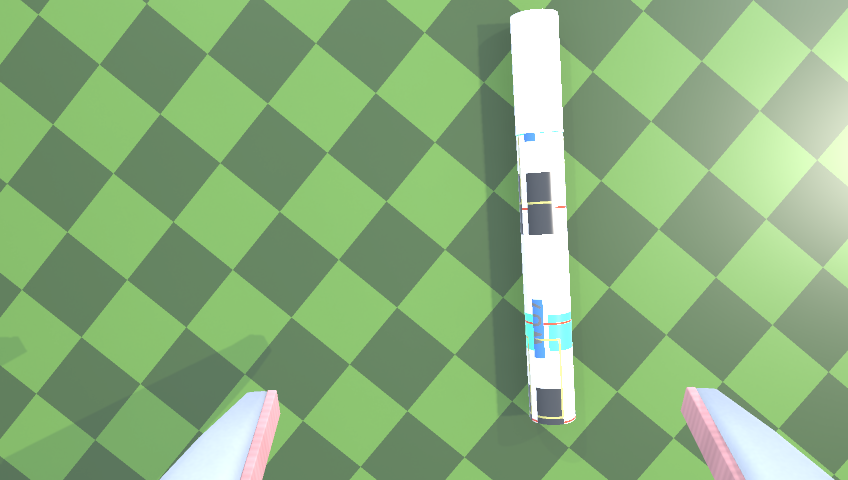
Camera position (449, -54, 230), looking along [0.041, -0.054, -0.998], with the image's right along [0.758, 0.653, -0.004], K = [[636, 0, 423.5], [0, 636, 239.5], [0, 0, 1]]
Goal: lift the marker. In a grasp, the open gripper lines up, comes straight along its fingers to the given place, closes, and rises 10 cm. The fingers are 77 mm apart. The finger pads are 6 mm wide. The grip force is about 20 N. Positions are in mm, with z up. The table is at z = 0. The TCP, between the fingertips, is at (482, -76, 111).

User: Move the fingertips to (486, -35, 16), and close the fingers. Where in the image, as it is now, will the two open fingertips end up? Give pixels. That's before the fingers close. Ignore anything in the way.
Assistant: (432, 226) and (661, 224)

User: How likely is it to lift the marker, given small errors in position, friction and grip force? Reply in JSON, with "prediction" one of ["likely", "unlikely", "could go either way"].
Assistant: {"prediction": "unlikely"}

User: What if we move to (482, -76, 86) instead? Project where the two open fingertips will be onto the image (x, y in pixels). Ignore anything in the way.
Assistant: (303, 366) and (639, 363)
